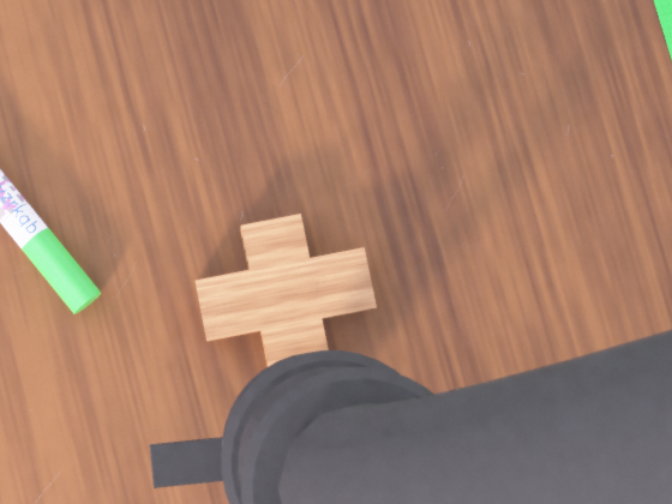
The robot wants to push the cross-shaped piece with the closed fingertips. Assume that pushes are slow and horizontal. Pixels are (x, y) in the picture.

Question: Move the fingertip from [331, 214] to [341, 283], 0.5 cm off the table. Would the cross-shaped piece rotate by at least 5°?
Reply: Yes.
